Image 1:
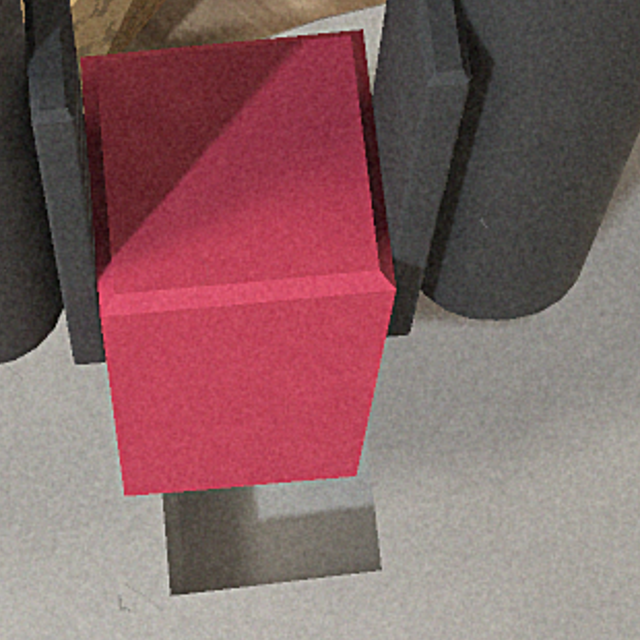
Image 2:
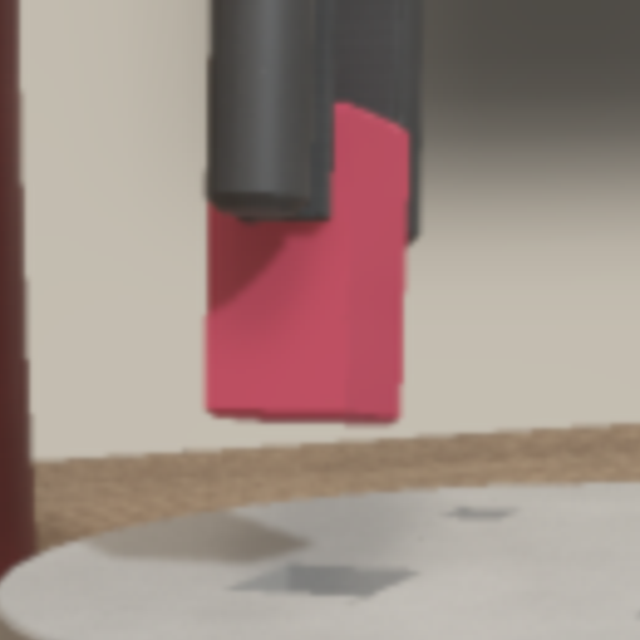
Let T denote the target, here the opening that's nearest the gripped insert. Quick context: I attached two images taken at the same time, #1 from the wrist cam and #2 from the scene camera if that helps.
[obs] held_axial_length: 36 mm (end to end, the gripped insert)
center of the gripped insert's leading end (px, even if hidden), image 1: [229, 383]
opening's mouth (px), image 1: [265, 482]
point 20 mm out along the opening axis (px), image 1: [233, 405]
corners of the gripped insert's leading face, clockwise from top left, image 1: [120, 299], [320, 281], [341, 469], [136, 487]
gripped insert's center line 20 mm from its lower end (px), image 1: [231, 275]
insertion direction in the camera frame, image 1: [0.22, 0.26, 0.94]
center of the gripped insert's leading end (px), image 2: [304, 421]
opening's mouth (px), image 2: [326, 580]
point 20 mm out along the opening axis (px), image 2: [321, 416]
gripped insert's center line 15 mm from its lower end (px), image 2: [307, 296]
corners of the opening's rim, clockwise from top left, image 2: [223, 590], [287, 564], [424, 570], [367, 597]
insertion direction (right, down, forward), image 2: [0.02, 0.98, 0.20]
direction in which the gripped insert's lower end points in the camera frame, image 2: [-0.03, 1.00, 0.06]
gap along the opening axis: 19 mm
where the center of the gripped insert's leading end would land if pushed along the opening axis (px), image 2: [308, 579]
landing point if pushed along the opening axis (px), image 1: [260, 459]
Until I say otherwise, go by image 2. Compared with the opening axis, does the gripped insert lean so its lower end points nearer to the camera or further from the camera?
nearer
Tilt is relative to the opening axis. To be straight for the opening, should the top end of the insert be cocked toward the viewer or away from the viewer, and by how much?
Toward the viewer, 8.2°
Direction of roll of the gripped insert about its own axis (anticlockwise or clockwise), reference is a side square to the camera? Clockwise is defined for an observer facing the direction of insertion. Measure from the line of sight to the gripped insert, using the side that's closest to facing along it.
clockwise
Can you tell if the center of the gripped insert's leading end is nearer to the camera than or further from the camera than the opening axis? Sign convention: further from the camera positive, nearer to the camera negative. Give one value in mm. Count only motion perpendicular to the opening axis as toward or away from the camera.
1
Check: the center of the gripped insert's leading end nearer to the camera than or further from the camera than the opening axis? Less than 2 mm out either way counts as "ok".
ok
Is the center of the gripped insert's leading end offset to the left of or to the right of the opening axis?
left
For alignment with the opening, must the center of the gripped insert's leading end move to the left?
no
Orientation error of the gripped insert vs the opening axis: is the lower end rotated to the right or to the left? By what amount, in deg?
left, 3.1 deg
